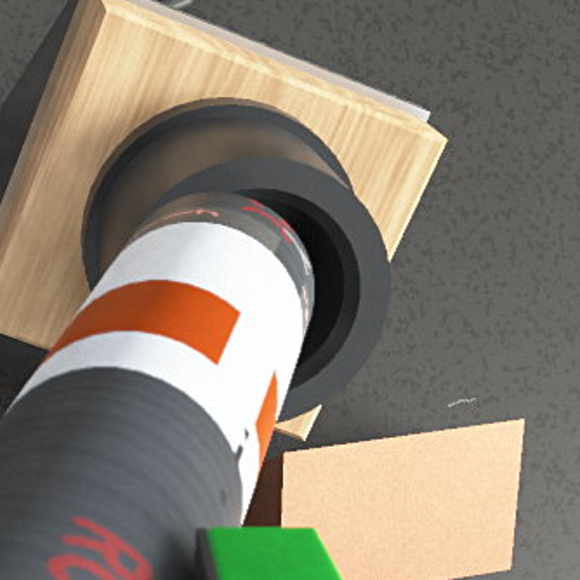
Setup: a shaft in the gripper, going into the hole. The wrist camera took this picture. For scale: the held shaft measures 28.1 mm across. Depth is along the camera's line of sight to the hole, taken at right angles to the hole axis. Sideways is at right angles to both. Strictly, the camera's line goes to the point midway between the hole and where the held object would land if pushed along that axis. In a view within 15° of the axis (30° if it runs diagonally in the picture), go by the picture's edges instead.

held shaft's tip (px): (214, 290)
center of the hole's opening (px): (252, 296)
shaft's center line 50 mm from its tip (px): (153, 411)
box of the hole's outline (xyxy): [157, 202, 347, 387]
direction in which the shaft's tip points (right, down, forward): [0.24, -0.42, 0.88]
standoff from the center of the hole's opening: 12.5 mm
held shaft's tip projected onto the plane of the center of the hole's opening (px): (202, 266)

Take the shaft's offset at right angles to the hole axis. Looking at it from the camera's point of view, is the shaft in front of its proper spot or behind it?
front

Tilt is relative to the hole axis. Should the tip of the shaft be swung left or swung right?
It should be swung left.
